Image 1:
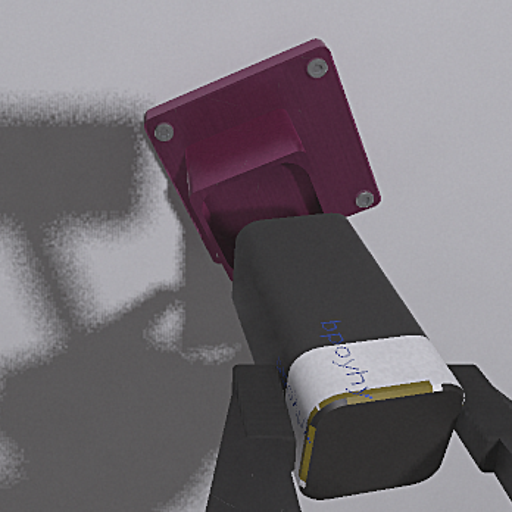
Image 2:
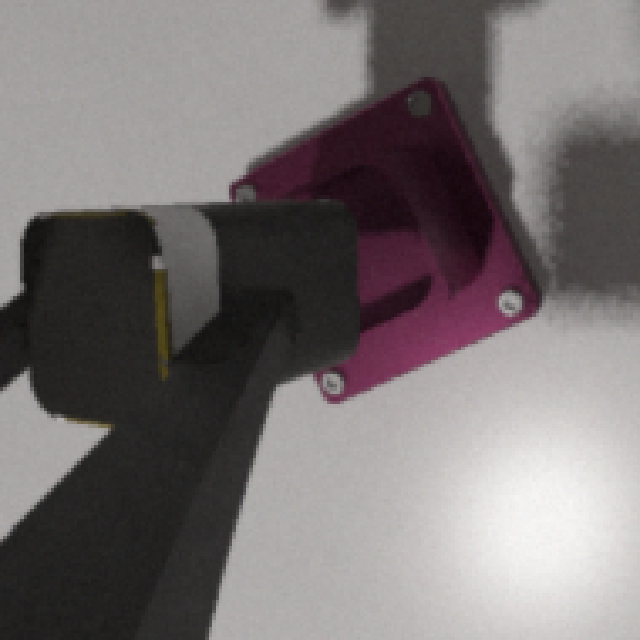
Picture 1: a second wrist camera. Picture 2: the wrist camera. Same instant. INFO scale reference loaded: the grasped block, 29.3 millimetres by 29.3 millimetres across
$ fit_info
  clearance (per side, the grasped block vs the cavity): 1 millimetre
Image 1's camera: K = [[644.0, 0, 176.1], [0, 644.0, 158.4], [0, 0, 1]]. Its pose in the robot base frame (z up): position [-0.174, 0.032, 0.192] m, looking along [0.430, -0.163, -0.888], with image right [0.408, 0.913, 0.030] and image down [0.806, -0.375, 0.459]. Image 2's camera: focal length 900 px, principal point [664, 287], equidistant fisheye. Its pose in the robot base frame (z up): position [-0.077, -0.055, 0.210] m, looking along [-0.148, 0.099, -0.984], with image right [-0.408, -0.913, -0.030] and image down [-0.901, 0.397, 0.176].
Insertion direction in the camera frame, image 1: [-0.03, -0.46, 0.89]
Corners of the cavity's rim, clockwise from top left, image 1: [194, 197], [300, 155], [335, 242], [235, 279]
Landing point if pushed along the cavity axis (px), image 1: [275, 216]
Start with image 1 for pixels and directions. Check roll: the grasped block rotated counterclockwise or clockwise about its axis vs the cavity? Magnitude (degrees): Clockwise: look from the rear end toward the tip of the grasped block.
Clockwise, 24°
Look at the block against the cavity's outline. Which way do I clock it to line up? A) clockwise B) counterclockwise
B
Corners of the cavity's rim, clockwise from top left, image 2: [255, 219], [378, 153], [443, 295], [318, 354]
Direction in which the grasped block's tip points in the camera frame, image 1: [-0.17, -0.51, 0.84]
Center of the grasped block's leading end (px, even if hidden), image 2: [293, 280]
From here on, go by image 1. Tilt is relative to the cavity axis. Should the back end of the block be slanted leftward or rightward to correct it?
It should be slanted leftward.
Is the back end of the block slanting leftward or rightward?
It slants rightward.
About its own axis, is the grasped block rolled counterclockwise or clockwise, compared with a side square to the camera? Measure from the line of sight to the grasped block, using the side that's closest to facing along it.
Clockwise
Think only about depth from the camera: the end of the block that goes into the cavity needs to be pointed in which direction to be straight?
Away from the camera
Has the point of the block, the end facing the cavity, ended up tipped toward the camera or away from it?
Toward the camera
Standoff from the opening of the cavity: 21.3 mm
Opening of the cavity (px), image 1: [266, 220]
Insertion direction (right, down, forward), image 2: [0.03, -0.18, 0.98]
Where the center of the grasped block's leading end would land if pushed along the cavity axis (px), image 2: [336, 263]
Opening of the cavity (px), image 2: [346, 256]
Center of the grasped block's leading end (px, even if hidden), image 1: [288, 261]
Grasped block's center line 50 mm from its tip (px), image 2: [101, 318]
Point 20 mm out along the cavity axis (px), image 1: [278, 263]
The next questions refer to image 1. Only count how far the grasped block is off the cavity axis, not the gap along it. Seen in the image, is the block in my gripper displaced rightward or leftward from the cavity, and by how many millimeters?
Rightward, 2.6 mm
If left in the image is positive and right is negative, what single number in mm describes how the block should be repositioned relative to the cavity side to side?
+2.6 mm
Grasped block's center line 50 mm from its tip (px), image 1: [374, 432]
